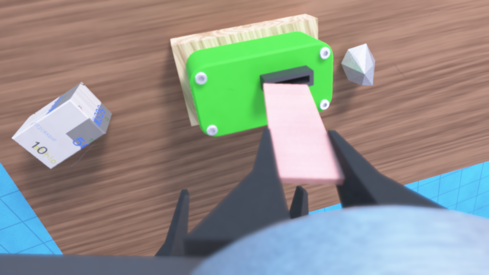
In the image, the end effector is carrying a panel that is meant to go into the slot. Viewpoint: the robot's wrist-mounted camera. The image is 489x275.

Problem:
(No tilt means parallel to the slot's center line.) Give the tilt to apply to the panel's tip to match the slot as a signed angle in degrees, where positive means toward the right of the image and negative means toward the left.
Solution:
-13°
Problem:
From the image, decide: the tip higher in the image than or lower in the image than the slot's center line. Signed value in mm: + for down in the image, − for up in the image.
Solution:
-2.1
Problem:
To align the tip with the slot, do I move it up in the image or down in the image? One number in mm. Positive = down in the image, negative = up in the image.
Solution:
+2.1
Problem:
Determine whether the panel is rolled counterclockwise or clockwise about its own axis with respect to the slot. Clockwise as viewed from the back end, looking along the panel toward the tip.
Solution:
Clockwise
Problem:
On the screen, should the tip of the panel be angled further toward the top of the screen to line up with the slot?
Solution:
No
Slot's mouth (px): [289, 82]
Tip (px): [285, 86]
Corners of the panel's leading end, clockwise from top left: [263, 83], [307, 84], [306, 89], [263, 88]
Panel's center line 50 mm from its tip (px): [303, 158]
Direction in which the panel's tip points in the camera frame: [0.00, -0.56, 0.83]
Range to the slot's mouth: 14.7 cm
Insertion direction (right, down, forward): [-0.23, -0.48, 0.84]
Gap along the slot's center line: 9.6 mm
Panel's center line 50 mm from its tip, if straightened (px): [343, 144]
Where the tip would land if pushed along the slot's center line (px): [277, 79]
